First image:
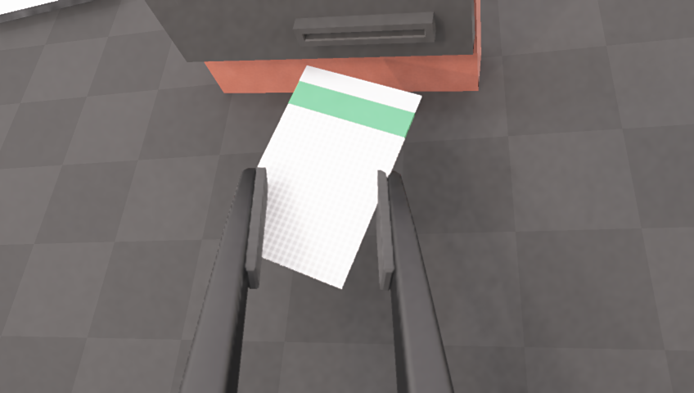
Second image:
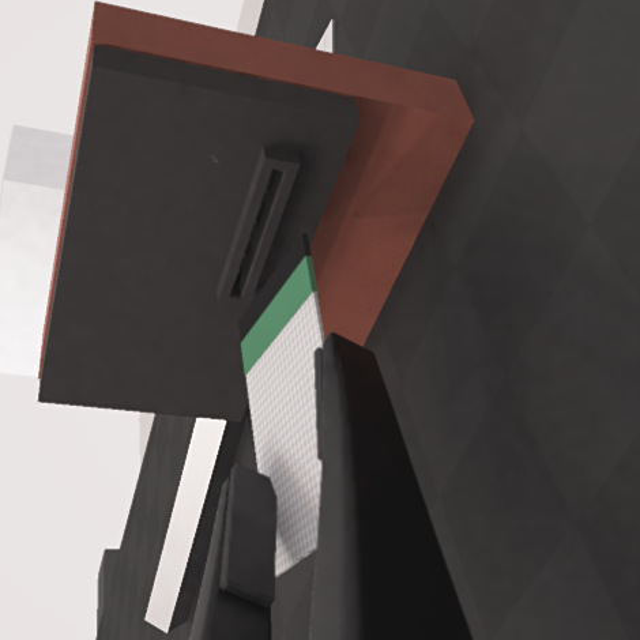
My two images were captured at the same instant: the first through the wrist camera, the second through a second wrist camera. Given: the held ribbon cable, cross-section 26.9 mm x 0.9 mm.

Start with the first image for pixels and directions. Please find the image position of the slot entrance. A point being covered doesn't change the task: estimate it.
[362, 35]

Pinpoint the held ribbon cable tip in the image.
[362, 81]

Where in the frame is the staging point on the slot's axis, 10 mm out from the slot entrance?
[355, 70]

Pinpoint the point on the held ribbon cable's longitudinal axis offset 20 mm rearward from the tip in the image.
[325, 162]

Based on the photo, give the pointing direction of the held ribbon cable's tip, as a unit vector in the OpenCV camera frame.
[0.39, -0.89, 0.25]

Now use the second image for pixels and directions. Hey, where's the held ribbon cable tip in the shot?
[270, 280]

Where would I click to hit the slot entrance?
[256, 238]

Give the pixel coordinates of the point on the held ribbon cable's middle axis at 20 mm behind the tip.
[287, 397]

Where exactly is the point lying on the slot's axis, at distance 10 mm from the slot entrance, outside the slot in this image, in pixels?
[261, 278]

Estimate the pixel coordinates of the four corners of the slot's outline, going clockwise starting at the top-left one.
[273, 170], [284, 172], [240, 298], [231, 296]

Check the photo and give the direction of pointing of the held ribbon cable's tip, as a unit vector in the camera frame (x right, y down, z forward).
[-0.14, -0.87, 0.47]

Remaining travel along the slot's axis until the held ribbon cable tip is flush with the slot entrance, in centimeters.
1.25 cm

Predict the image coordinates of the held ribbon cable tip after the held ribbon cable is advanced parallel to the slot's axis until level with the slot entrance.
[263, 230]

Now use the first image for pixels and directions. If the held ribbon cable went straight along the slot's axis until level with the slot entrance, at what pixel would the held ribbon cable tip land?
[371, 37]

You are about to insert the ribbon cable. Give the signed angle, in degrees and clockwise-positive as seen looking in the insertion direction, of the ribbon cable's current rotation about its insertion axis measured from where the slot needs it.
+4°

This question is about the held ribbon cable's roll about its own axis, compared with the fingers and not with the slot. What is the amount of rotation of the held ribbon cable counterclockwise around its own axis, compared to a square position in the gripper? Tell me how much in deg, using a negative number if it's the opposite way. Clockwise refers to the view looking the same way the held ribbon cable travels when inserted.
+14

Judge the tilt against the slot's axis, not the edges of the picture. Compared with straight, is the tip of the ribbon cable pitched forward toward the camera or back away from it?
The tip is pitched forward toward the camera.

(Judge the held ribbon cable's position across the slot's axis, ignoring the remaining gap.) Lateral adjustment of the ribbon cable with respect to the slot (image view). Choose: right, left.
Left

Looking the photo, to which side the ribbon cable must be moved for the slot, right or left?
Left

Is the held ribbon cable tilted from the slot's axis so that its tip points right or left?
right

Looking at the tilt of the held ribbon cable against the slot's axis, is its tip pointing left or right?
right
